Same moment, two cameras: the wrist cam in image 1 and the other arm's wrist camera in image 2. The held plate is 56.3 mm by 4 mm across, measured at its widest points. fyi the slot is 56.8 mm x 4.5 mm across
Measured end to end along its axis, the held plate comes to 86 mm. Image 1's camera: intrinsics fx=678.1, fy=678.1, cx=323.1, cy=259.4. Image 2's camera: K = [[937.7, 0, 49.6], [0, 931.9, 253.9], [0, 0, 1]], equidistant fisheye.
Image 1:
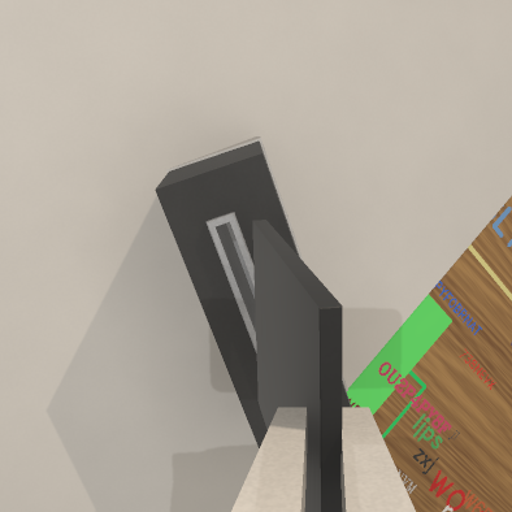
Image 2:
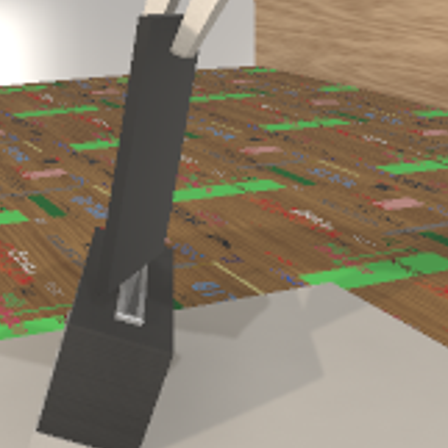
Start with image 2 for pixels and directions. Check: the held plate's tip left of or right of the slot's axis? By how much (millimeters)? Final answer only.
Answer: left, 2.0 mm
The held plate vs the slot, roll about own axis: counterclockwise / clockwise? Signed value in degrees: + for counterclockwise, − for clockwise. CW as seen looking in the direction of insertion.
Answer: -18
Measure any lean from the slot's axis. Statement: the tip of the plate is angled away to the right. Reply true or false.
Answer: true
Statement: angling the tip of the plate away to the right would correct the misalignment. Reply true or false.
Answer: false
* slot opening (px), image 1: (255, 311)
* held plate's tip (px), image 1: (262, 313)
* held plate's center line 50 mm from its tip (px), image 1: (293, 379)
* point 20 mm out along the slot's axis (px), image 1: (256, 335)
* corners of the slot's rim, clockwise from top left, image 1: (215, 226), (229, 221), (292, 389), (278, 394)
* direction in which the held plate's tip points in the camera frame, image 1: [-0.23, -0.22, 0.95]
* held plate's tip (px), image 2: (131, 270)
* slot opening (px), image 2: (134, 282)
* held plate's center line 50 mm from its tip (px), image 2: (156, 126)
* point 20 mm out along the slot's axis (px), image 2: (151, 228)
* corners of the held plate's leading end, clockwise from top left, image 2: (94, 293), (153, 249), (163, 252), (106, 296)
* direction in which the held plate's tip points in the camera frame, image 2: [-0.13, 0.94, 0.33]
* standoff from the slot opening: 3.8 mm
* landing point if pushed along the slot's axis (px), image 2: (128, 281)
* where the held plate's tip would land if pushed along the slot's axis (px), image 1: (261, 309)
